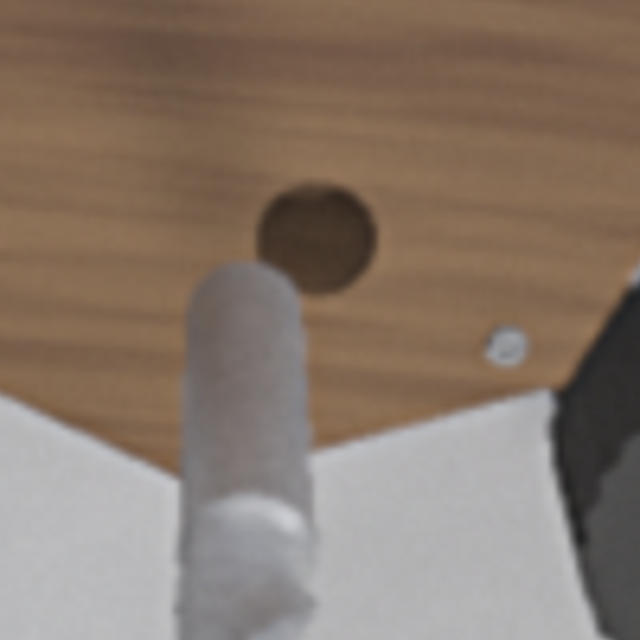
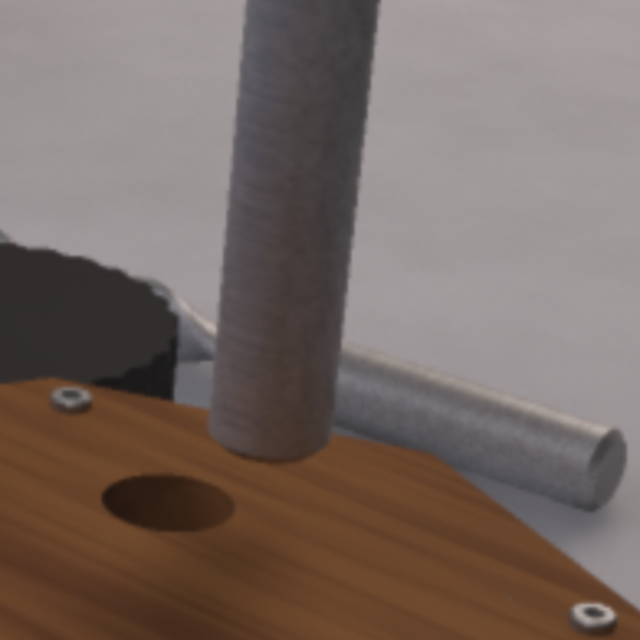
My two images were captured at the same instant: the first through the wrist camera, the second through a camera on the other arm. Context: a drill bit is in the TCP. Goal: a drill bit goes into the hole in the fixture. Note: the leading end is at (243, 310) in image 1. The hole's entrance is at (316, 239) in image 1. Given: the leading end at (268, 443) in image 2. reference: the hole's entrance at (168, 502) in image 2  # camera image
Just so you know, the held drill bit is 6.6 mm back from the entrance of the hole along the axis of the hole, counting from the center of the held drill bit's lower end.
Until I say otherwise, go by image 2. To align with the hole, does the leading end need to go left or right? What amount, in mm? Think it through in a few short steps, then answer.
Leading end at (268, 443), hole at (168, 502)
Gap along the axis ≈ 6.6 mm
Pushed straight in, it lands at (261, 510)
Its miss has a component of 93.5 px right
Scale that way ≈ 11.22 px/mm
Offset = 93.5 / 11.22 = 8.3 mm
Answer: Left, 8.3 mm
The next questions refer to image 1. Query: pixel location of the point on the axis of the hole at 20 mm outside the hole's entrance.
(324, 326)
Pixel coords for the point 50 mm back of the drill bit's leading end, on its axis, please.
(246, 576)
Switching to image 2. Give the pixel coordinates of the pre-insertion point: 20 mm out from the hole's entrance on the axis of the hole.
(186, 291)
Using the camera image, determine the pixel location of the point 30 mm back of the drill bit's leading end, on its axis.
(301, 111)
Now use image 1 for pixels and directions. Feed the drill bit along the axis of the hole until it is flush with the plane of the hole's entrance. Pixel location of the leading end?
(243, 282)
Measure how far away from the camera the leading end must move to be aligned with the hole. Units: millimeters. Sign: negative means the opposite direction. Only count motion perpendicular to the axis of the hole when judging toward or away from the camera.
-4.0
